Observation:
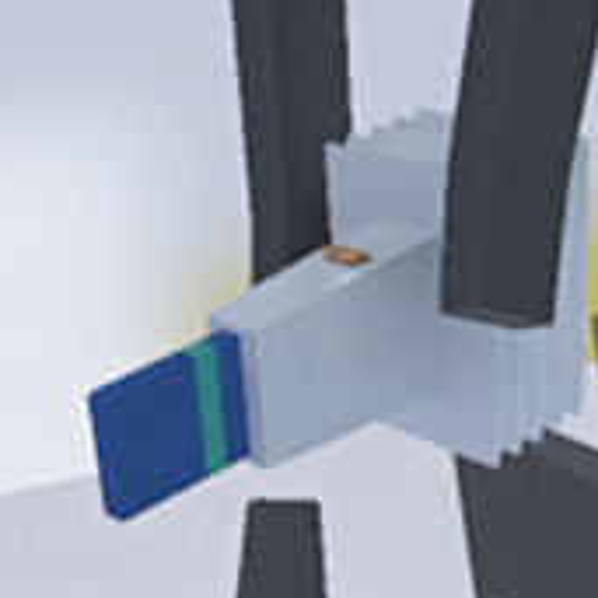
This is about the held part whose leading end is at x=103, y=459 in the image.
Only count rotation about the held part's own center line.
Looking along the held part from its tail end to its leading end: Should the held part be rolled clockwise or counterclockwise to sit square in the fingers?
Clockwise

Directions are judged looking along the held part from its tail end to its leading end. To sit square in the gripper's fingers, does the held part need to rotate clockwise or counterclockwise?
Clockwise
